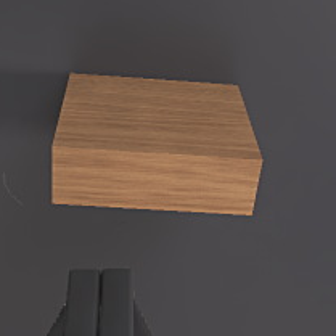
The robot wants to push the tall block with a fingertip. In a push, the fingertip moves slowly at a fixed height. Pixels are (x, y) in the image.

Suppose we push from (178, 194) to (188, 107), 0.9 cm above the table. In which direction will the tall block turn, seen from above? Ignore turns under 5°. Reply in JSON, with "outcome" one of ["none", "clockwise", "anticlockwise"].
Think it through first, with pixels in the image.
In the image, it goes mostly up.
The center of mass is at (153, 138). Projected to the push's height, it's at (152, 113).
The push's line passes right of the center of mass.
Pushing up, right of the center of mass, turns it counterclockwise.
Answer: {"outcome": "anticlockwise"}
